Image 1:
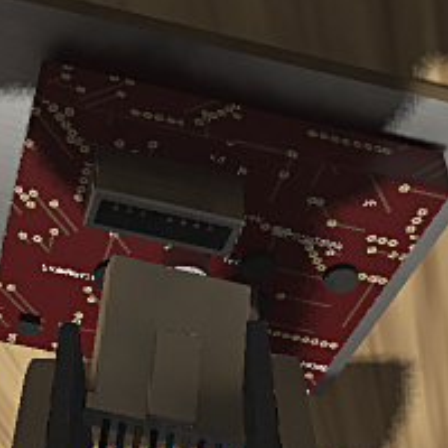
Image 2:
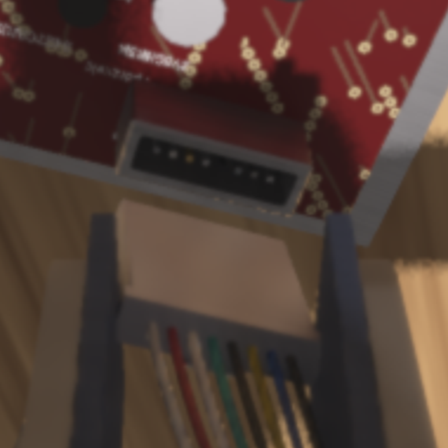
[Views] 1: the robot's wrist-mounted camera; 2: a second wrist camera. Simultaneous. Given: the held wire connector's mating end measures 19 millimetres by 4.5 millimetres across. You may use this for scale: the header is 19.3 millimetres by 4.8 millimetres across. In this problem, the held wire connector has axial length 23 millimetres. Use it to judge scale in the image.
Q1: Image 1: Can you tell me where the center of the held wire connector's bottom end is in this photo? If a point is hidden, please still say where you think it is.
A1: (177, 277)
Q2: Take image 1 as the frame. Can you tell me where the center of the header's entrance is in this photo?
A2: (162, 225)
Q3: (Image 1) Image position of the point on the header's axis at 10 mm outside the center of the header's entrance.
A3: (161, 276)
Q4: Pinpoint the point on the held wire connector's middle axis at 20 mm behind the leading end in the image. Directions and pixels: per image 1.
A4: (164, 413)
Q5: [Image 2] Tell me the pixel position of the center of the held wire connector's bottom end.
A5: (198, 237)
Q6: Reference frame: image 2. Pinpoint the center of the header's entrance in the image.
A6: (214, 171)
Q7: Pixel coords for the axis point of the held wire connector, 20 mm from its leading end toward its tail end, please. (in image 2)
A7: (218, 328)
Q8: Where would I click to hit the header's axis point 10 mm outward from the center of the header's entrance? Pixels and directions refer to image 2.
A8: (218, 222)
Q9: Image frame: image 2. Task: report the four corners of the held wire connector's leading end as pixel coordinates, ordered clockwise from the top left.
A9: (121, 197), (285, 240), (271, 275), (109, 234)
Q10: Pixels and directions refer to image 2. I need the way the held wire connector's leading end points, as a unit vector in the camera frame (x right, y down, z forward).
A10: [-0.09, -0.52, 0.85]
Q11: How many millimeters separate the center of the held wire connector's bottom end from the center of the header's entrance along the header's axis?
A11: 11 mm
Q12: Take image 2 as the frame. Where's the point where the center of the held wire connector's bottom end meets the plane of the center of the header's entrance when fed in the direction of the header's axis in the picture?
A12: (195, 180)
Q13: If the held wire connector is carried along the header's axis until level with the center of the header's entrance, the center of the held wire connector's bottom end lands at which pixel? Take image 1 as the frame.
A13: (178, 219)
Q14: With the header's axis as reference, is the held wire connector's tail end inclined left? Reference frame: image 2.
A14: no
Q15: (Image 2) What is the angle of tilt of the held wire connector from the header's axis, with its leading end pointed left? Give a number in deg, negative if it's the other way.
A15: 5
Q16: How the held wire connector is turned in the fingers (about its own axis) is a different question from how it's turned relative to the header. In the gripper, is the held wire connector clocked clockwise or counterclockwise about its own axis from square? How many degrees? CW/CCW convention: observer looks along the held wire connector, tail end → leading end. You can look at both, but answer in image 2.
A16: clockwise, 18°
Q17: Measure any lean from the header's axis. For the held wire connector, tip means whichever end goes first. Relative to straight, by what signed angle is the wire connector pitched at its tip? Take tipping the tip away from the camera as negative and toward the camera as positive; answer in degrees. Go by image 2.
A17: -10°
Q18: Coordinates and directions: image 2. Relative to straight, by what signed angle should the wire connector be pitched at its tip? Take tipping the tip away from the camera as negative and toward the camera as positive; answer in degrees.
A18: +10°
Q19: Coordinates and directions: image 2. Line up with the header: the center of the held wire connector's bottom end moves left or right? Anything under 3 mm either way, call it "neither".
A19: neither
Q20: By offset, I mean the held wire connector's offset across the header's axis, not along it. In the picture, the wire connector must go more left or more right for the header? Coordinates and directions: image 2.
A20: More right
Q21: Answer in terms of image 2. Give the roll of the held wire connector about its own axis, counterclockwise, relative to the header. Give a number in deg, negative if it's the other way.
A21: -1
